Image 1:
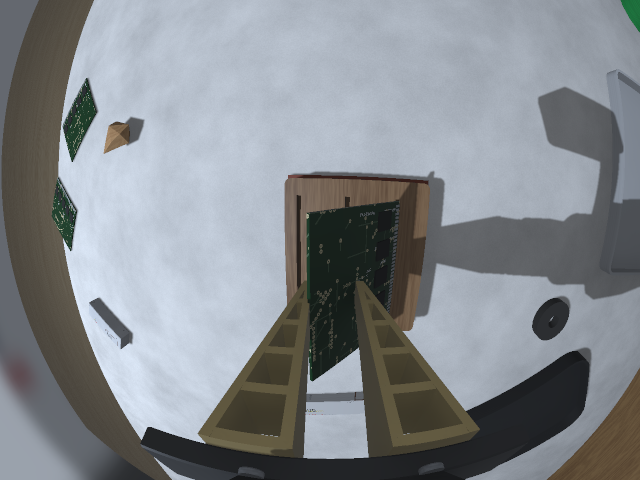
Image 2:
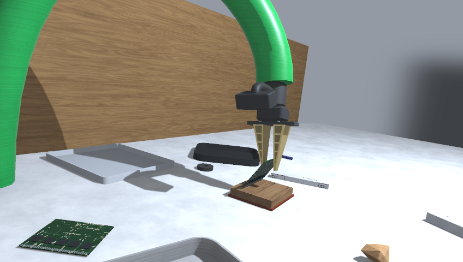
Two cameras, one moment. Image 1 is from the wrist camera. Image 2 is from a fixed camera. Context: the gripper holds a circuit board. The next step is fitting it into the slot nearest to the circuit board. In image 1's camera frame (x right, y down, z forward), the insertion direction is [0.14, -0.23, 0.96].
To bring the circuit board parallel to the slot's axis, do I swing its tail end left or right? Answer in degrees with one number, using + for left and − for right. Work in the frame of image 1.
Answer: -31.7
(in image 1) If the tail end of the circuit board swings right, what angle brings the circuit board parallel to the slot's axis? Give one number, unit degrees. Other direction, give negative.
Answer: 31.7
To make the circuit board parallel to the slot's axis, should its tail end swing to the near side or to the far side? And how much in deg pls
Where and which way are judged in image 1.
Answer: 10.8 degrees to the far side
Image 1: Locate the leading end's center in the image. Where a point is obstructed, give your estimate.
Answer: (393, 267)
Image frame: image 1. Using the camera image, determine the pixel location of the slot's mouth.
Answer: (392, 266)
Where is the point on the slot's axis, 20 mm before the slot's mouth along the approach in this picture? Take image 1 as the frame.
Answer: (395, 280)
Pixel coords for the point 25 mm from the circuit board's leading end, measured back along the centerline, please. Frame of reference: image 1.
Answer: (368, 281)
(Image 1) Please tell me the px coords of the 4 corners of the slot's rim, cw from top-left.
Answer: (395, 200), (400, 200), (388, 322), (384, 322)
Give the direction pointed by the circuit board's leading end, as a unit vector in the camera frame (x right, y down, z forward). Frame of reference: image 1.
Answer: [0.66, -0.17, 0.73]
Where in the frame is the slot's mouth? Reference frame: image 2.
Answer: (252, 184)
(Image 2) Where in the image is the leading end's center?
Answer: (252, 183)
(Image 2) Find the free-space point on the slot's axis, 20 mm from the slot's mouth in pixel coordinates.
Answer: (253, 173)
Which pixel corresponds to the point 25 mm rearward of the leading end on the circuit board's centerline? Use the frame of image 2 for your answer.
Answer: (260, 173)
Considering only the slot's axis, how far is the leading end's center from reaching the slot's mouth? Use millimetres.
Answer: 1.0 mm
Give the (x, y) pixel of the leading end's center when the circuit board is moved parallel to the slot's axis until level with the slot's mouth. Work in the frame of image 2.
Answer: (252, 183)
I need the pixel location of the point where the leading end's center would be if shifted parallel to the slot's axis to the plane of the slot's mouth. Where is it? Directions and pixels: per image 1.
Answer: (393, 266)
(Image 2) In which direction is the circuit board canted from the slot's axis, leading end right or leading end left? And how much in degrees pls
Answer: 29.8 degrees left
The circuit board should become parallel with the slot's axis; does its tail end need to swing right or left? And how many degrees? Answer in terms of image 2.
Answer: 29.8 degrees left
